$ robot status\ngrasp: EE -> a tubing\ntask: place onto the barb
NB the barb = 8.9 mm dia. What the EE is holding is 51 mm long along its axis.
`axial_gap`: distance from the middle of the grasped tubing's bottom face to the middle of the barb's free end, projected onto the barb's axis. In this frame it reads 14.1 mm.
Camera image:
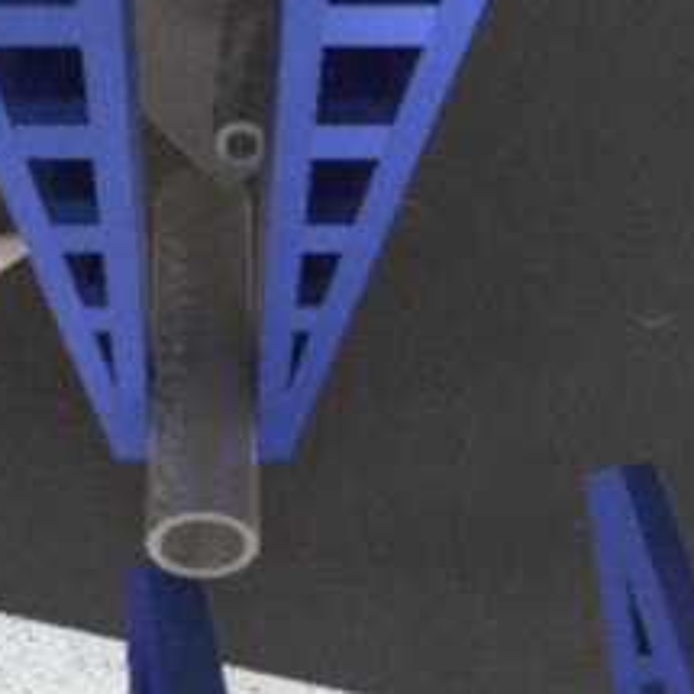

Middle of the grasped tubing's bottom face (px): [202, 204]
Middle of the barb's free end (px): [241, 145]
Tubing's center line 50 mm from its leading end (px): [202, 539]
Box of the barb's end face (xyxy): [215, 122, 268, 166]
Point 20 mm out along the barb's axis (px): [231, 260]
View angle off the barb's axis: 41°
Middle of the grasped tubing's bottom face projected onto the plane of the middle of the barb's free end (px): [210, 123]

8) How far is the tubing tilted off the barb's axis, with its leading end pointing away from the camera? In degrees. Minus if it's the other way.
+3

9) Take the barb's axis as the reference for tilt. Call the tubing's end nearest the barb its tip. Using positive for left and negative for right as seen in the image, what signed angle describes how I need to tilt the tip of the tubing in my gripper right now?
-4°

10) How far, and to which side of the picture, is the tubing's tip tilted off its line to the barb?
4° to the left

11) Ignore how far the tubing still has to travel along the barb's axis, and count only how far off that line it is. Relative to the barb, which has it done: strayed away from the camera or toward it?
toward
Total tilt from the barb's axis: 5°
